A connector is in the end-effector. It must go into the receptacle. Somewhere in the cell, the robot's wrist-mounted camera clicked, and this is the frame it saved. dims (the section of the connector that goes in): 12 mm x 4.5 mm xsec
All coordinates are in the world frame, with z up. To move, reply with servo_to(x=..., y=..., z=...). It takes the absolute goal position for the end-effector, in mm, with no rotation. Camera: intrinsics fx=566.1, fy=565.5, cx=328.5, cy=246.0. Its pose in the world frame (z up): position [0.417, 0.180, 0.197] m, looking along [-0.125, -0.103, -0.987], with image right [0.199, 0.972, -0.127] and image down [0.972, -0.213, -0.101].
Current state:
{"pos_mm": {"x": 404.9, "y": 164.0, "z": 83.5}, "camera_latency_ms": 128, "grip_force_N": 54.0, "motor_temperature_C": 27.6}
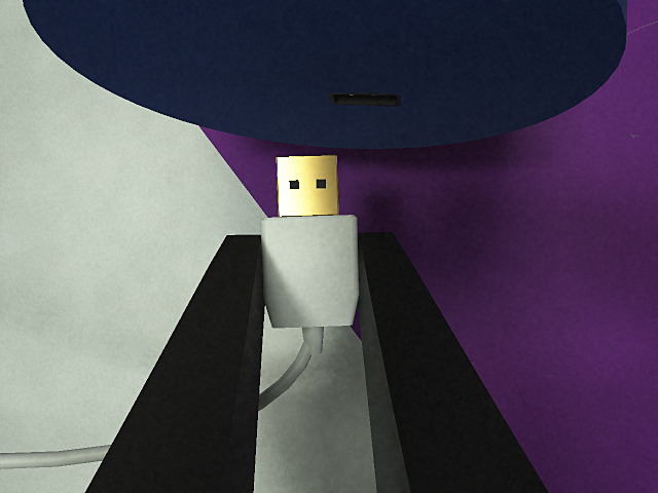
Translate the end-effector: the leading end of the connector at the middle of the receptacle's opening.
servo_to(x=396.2, y=177.7, z=83.3)
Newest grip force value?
54.0 N
